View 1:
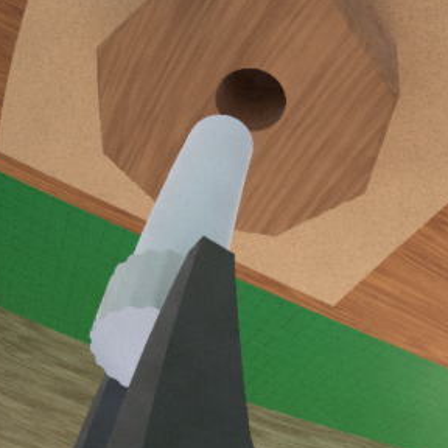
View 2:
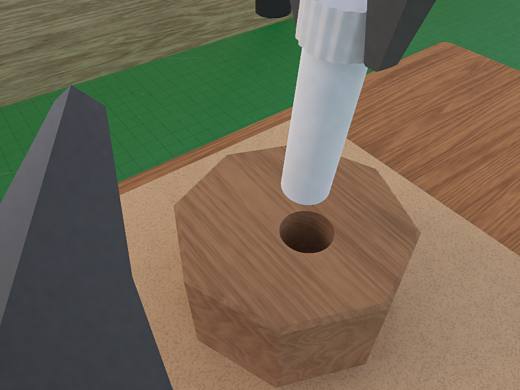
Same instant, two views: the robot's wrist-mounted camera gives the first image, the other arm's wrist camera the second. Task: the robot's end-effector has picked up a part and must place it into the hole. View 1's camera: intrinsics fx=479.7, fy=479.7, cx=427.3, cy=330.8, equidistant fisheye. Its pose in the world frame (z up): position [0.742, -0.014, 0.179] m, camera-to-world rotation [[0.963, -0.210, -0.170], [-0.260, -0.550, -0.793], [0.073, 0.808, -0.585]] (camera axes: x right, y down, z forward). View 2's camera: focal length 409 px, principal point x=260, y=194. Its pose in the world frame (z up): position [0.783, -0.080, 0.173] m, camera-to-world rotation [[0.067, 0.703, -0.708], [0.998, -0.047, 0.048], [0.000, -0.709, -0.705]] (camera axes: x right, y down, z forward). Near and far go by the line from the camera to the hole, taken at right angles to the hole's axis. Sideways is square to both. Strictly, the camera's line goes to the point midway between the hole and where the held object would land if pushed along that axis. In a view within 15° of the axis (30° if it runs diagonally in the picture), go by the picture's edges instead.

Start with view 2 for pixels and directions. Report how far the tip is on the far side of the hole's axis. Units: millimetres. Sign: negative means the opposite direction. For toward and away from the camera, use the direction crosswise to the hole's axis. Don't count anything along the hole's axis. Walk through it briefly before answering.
View 2: tip at x=305, y=187, hole at x=306, y=231
View 1: tip at x=220, y=143, hole at x=250, y=100
Let g be the gap along the axis, d the offset away from view 2's camera, and s the offset to the right in view 2
s ≈ -2.3 mm
In view 2 it looks 14.5 mm out along the axis: 0.65 g + 0.76 d + 0.01 s = 14.5
In view 1 it looks -2.2 mm across the axis (right is positive): -0.8 d - 0.61 s = -2.2
Solving: g = 17.1 mm, d = 4.5 mm
=> 4.5
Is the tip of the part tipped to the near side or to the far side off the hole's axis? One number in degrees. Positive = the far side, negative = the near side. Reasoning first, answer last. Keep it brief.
If it were straight, the part would be seen about 47° from end-on
It's seen about 41° from end-on
Its rear end leans 47 - 41 = 6° to the near side, so its tip points to the far side
=> 6
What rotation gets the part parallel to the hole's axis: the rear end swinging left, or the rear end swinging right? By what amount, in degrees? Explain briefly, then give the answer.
Tip at x=305, y=187
50 mm back along its center line: x=335, y=55
If it were straight, that would be at x=320, y=43
The difference has a component of 16.2 px right
At about 4.11 px/mm, that's 16.2 / 4.11 = 3.9 mm
Its rear end leans asin(3.9 / 50) = 4° that way, so its tip points left
=> Left, 4°
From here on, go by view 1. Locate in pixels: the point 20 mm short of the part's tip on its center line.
x=205, y=185
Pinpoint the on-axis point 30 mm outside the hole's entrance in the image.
x=221, y=162
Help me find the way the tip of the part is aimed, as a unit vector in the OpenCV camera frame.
[-0.17, -0.75, 0.64]
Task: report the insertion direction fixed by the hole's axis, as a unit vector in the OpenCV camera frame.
[-0.07, -0.81, 0.58]
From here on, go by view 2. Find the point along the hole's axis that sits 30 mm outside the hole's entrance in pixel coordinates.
x=314, y=167
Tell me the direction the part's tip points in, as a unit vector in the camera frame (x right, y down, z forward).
[-0.06, 0.62, 0.78]
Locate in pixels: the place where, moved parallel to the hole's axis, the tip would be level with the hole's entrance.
x=301, y=220
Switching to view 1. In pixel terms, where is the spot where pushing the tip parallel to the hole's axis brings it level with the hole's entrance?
x=236, y=111
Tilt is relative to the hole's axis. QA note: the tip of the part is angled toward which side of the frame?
Left
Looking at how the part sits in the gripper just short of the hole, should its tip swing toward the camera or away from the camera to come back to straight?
Its tip should swing 7° toward the camera.
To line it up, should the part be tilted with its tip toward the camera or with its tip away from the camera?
Tilt it 7° with its tip toward the camera.
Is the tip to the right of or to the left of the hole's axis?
Left
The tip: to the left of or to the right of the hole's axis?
Left
